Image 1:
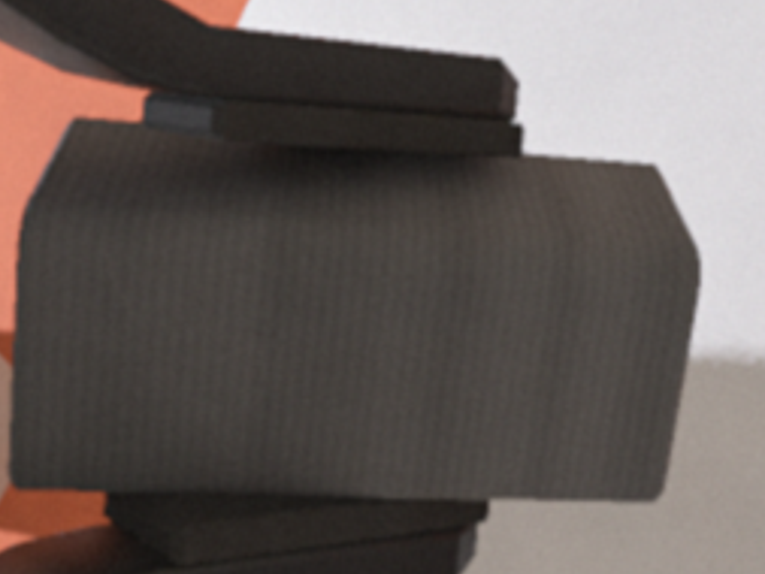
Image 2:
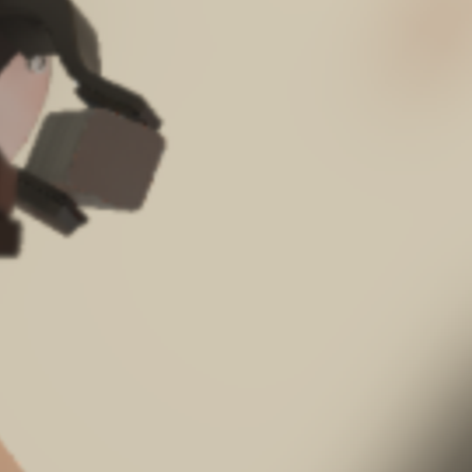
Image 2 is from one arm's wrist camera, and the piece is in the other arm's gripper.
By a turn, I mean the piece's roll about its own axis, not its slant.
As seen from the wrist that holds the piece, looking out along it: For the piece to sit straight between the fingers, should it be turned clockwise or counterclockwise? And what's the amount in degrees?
18° counterclockwise
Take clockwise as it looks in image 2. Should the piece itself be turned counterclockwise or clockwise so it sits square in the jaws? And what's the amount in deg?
18° clockwise
